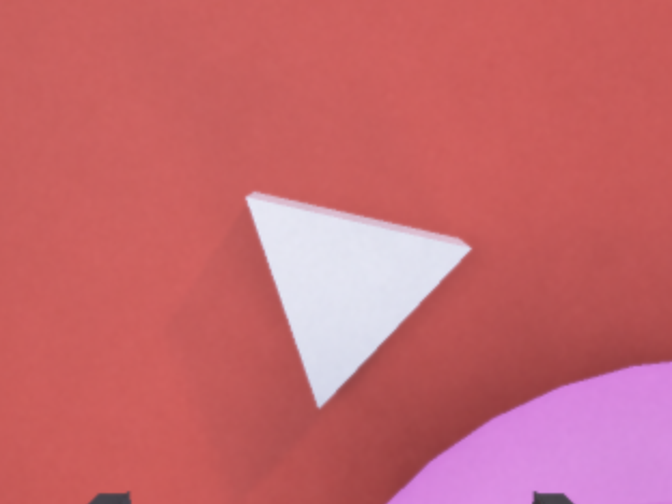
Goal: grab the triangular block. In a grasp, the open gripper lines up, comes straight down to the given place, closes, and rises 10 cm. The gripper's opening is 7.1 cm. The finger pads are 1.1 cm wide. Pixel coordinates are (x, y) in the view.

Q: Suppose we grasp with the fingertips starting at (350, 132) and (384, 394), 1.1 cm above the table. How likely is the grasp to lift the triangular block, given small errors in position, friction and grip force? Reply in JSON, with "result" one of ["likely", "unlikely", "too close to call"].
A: {"result": "too close to call"}
